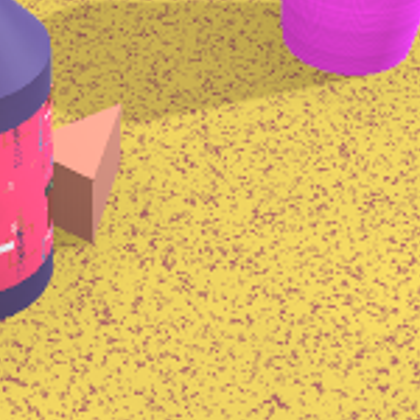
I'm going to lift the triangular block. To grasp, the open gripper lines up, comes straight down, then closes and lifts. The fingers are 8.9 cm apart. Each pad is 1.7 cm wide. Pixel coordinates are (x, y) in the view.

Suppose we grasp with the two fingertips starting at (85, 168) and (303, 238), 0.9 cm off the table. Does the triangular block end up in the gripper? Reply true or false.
false
